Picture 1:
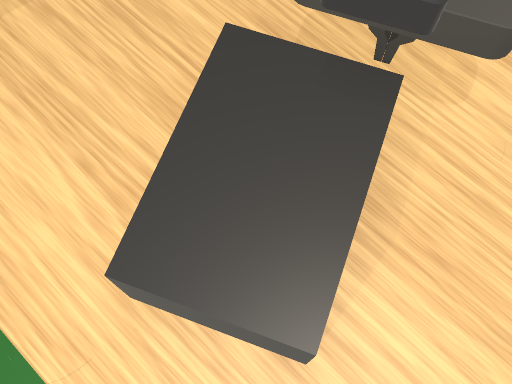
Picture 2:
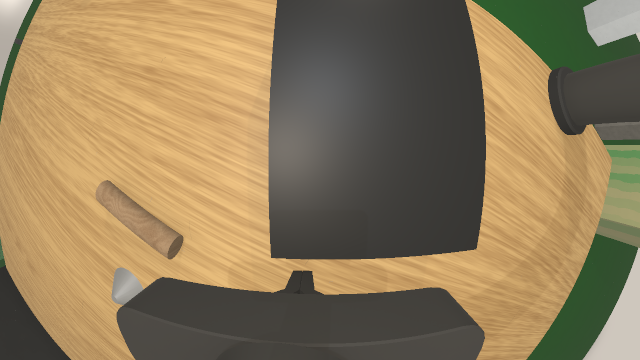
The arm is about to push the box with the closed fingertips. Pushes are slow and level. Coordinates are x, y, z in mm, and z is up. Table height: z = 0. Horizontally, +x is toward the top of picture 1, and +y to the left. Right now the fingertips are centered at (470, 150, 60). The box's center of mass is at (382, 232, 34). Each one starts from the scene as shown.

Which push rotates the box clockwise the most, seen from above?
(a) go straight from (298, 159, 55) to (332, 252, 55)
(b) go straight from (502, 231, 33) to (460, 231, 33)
(a)

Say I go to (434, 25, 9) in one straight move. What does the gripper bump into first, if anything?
The rod

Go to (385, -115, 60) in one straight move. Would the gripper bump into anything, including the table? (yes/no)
no
